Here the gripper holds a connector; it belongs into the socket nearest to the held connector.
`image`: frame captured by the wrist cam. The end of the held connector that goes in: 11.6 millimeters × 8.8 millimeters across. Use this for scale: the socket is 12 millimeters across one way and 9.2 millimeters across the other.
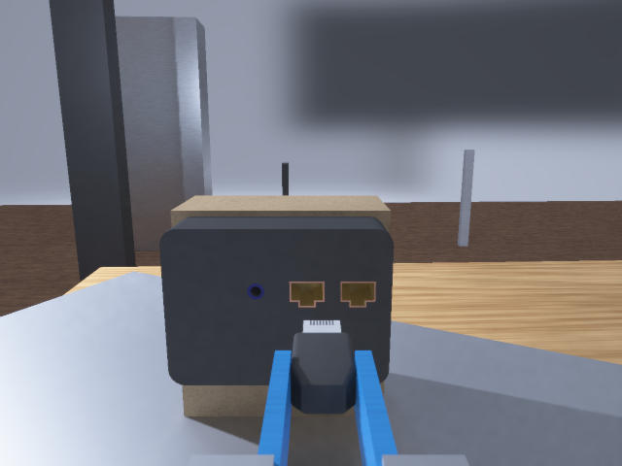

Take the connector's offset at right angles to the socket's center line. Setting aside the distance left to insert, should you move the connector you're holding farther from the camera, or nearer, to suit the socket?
Nearer

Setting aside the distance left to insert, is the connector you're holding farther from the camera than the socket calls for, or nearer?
Farther

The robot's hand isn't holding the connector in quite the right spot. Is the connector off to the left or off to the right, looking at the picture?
It's off to the right.
